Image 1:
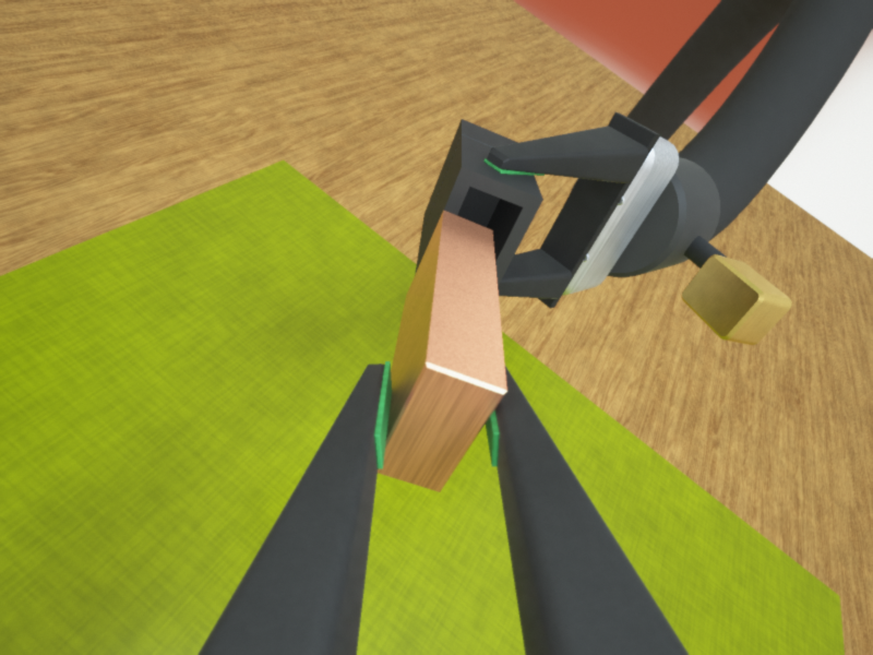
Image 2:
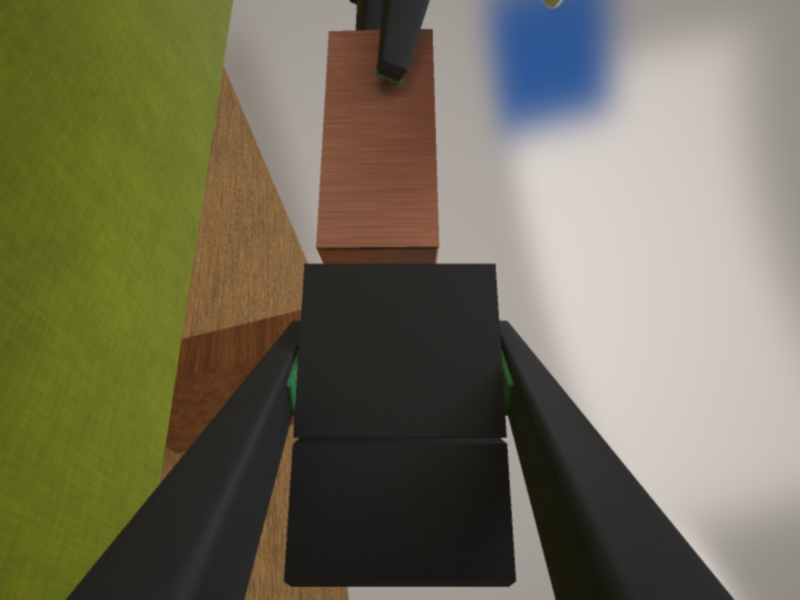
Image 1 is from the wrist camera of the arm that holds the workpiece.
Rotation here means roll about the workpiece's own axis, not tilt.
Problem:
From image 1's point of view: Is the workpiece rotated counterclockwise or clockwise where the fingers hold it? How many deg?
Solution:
clockwise, 23.0 deg

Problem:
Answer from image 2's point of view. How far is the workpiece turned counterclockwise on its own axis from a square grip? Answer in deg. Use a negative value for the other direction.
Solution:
+23.0

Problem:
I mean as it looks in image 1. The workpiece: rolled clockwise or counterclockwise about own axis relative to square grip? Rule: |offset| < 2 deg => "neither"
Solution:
clockwise

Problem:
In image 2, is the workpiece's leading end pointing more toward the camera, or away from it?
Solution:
toward
